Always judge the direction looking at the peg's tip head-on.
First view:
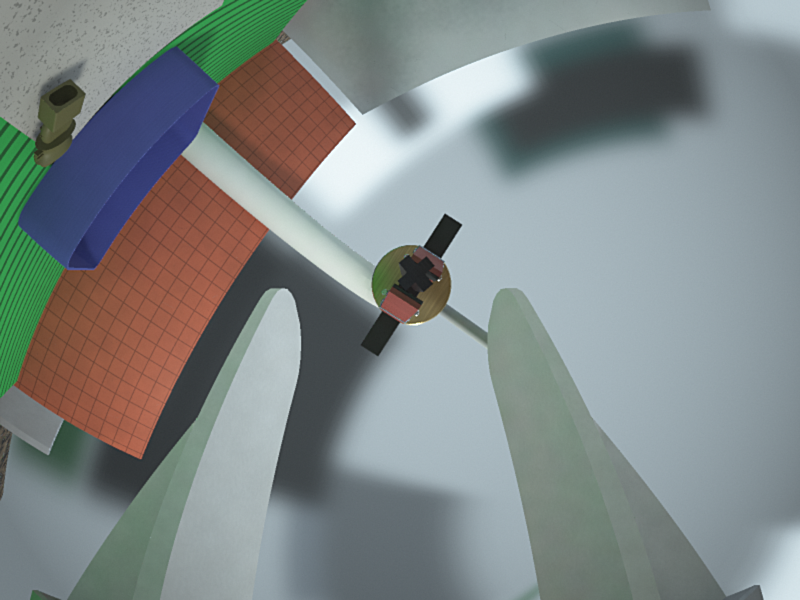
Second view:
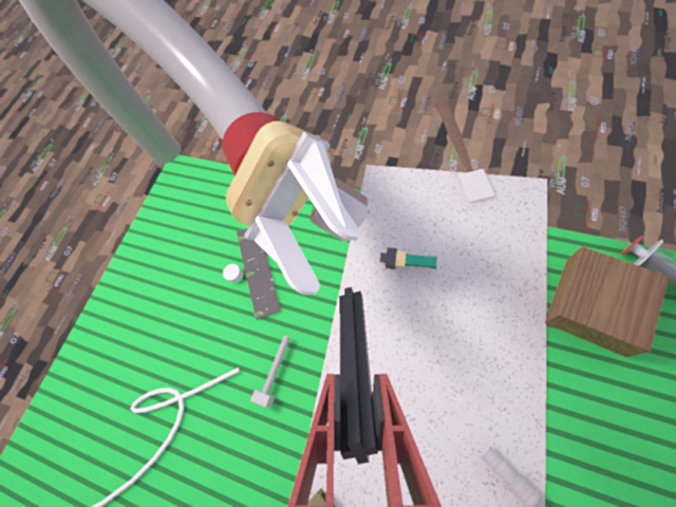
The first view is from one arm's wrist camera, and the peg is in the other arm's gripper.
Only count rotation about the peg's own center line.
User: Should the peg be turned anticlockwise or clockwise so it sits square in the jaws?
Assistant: anticlockwise
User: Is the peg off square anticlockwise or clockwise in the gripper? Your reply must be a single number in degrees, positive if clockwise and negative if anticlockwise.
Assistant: 17
